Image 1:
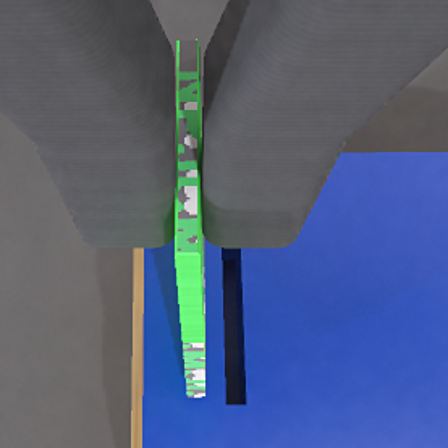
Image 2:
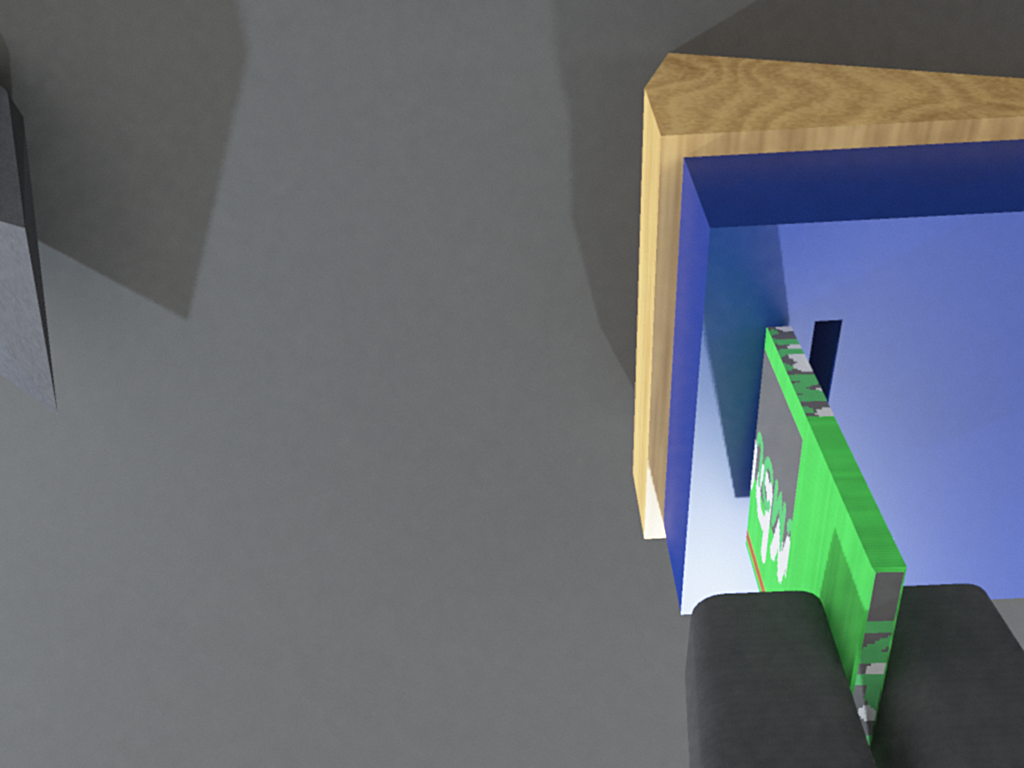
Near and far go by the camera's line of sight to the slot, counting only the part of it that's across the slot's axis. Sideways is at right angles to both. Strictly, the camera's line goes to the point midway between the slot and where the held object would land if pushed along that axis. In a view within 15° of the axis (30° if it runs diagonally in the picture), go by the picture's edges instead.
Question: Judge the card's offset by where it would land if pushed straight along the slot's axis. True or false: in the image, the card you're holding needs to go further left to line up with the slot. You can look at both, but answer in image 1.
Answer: False

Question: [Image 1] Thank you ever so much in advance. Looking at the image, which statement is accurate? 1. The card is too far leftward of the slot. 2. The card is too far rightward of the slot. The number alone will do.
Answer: 1

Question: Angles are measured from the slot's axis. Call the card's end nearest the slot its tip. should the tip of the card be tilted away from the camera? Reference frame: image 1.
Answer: yes

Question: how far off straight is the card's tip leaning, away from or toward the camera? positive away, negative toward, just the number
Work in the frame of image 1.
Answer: -6.1°

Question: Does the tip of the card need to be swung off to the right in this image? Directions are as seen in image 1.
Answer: No.

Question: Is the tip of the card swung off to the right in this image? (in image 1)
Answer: Yes.
